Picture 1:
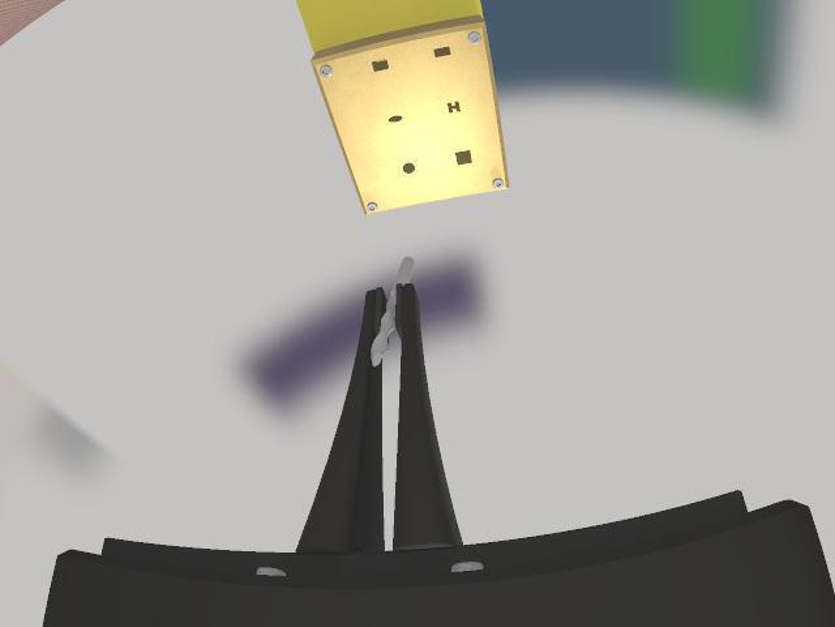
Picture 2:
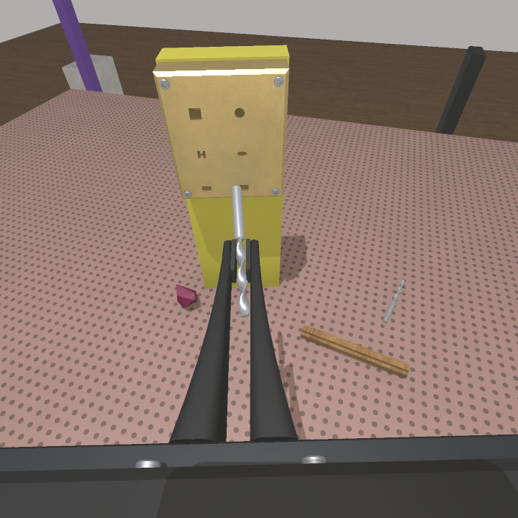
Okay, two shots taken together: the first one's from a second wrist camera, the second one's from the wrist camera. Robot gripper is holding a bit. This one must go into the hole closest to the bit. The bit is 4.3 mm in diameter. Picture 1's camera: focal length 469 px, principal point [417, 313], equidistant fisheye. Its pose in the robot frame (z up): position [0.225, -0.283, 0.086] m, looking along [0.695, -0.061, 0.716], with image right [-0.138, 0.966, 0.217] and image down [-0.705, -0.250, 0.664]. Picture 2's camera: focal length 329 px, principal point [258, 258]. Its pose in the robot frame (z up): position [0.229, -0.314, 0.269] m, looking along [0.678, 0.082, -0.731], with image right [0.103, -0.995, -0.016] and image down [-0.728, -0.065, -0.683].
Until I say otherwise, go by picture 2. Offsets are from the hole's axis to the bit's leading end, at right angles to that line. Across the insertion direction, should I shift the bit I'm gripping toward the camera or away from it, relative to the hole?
I should shift it toward the camera.
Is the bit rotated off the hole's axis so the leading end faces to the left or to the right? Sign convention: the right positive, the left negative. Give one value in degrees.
-5.4
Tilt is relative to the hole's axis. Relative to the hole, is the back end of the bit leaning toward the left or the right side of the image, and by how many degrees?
Toward the right side, 5.4 degrees
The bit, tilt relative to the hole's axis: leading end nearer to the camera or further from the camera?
Nearer
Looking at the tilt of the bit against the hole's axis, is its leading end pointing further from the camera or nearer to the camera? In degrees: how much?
18.1° nearer
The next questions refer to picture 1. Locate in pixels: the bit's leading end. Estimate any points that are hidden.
[408, 262]
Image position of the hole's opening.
[408, 168]
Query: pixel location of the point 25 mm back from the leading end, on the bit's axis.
[397, 296]
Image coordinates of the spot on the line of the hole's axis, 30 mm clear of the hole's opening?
[409, 204]
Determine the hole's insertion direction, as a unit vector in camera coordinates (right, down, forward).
[-0.02, -0.73, 0.68]
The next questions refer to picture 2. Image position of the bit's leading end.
[236, 187]
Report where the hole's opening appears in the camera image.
[239, 113]
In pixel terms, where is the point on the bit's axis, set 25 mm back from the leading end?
[239, 238]
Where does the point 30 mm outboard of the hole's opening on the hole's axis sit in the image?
[238, 138]
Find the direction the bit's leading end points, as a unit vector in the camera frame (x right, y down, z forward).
[-0.08, -0.91, 0.41]
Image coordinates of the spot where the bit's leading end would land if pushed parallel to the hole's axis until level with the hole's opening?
[239, 117]
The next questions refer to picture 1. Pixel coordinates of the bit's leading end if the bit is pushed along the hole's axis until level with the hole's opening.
[407, 162]
